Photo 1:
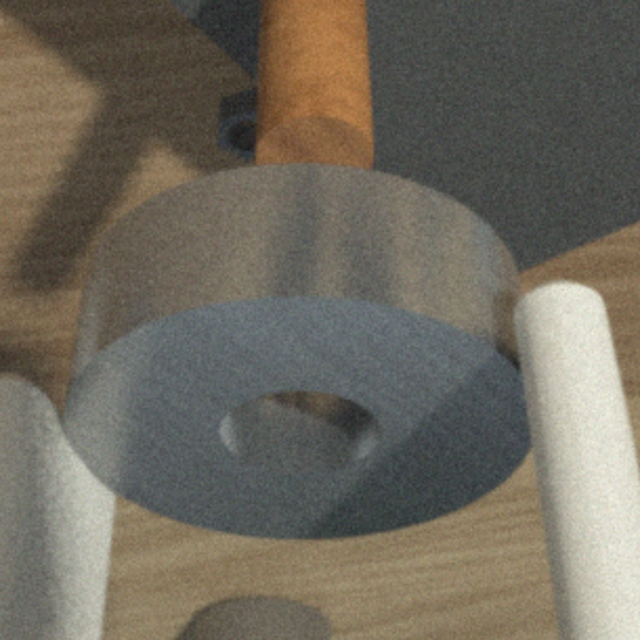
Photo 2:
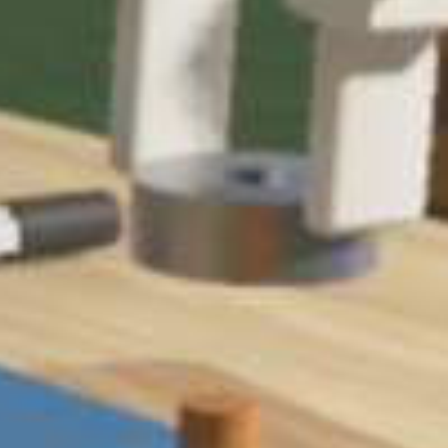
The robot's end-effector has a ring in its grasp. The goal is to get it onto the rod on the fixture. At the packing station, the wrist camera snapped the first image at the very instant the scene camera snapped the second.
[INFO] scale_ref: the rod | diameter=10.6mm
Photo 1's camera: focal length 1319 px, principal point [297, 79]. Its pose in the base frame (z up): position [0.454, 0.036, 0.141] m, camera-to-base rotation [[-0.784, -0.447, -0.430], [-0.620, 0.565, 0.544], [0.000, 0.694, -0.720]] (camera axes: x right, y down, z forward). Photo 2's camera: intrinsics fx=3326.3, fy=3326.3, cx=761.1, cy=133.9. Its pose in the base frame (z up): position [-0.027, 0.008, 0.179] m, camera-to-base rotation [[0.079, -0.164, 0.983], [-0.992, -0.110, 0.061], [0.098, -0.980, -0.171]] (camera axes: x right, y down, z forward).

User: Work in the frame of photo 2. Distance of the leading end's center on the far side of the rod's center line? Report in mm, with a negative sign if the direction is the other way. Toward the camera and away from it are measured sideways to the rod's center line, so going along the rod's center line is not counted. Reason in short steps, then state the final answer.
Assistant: Photo 2: leading end at [254, 258], rod at [218, 402]
Photo 1: leading end at [301, 302], rod at [314, 156]
Let g be the gap along the axis, d the offset away from photo 2's camera, and s the offset to the right in photo 2
s ≈ 3.3 mm
In photo 2 it looks 19.3 mm out along the axis: 0.97 g + 0.26 d = 19.3
In photo 1 it looks -1.2 mm across the axis (right is positive): -0.89 d + 0.45 s = -1.2
Solving: g = 19.1 mm, d = 3.0 mm
Answer: 3.0
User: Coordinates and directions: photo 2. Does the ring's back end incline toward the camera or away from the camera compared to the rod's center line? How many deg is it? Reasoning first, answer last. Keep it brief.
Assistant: If it were straight, the ring would be seen about 77° from end-on
It's seen about 77° from end-on
Its back end leans 77 - 77 = 0°
Answer: 0°
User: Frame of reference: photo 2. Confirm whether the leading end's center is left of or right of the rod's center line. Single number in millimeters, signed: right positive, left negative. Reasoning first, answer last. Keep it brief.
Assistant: Leading end at [254, 258], rod at [218, 402]
Gap along the axis ≈ 19.2 mm
Pushed straight on, it lands at [243, 397]
Its miss has a component of 24.8 px right
Scale that way ≈ 7.54 px/mm
Offset = 24.8 / 7.54 = 3.3 mm
Answer: 3.3
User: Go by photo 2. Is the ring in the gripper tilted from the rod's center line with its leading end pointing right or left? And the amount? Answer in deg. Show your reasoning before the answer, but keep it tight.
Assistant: Leading end at [254, 258]
10 mm back along its center line: [257, 185]
If it were straight, that would be at [259, 185]
The difference has a component of 1.9 px left
At about 7.59 px/mm, that's 1.9 / 7.59 = 0.3 mm
Its back end leans asin(0.3 / 10) = 2° that way, so its leading end points right
Answer: 2° right
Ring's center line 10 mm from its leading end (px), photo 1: [300, 418]
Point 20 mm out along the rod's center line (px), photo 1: [317, 343]
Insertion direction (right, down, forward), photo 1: [0.00, -0.69, 0.72]
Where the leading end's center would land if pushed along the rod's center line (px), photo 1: [301, 123]
